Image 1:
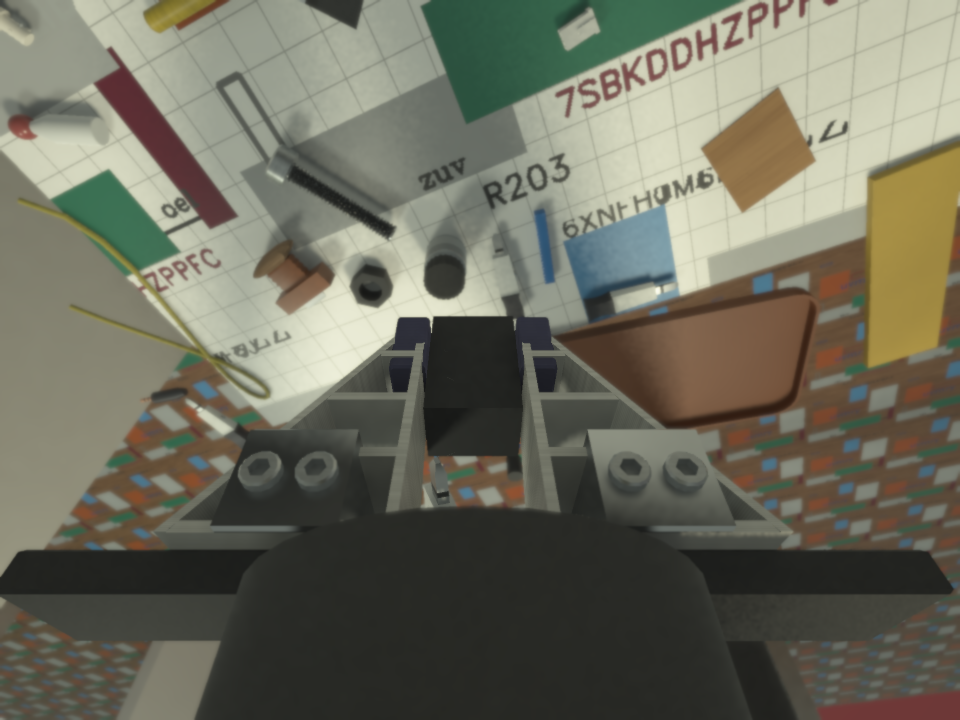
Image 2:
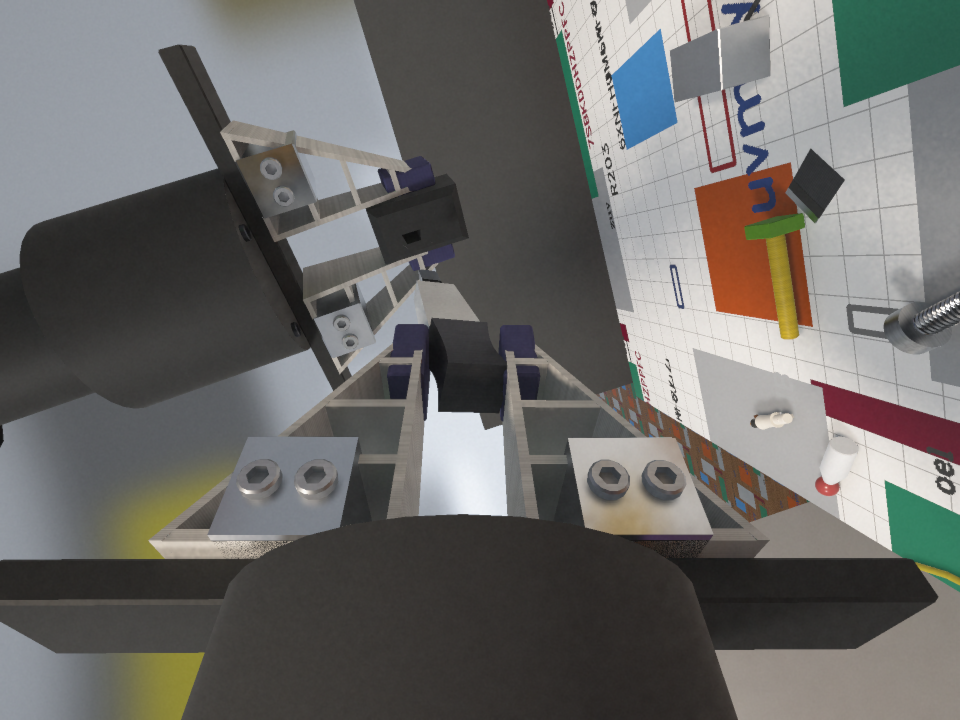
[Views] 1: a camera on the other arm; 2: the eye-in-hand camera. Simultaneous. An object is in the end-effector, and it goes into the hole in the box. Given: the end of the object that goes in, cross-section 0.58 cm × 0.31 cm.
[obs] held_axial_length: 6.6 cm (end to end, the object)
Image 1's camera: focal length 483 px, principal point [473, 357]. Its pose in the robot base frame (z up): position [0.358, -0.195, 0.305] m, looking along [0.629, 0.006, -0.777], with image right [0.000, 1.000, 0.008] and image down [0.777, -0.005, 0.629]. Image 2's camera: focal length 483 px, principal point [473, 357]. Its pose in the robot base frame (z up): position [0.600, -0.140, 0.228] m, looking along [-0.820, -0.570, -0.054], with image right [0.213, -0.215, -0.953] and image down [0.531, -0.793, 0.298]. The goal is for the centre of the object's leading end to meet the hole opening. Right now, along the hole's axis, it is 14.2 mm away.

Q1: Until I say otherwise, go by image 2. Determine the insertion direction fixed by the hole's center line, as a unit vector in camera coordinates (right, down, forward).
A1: [-0.24, -0.52, 0.82]

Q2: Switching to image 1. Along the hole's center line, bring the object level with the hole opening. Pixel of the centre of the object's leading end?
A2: [433, 422]

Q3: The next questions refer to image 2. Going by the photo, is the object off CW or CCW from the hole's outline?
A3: It's off 26° CW.

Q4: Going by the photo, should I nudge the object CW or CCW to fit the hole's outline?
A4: Nudge it 26° CCW.

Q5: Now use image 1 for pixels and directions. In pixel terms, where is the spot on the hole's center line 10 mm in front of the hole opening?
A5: [463, 450]

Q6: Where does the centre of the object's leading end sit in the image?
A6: [436, 460]

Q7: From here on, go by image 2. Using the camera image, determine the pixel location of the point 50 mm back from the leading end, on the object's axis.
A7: [458, 349]

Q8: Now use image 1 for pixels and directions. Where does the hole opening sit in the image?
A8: [463, 423]

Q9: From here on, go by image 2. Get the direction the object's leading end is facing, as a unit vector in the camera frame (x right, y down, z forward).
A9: [-0.24, -0.51, 0.83]

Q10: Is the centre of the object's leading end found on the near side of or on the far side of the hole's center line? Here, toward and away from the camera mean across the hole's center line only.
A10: Far side

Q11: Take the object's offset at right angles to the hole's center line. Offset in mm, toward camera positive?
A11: -6.9 mm

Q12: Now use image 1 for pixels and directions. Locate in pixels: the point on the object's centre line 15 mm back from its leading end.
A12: [440, 494]

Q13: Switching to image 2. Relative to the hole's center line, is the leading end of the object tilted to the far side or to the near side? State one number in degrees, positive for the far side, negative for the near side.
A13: 1

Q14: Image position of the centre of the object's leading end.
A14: [425, 271]

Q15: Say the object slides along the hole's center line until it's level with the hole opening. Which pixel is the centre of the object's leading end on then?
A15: [418, 256]

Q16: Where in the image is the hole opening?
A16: [412, 237]

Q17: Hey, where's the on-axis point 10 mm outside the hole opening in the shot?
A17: [416, 247]
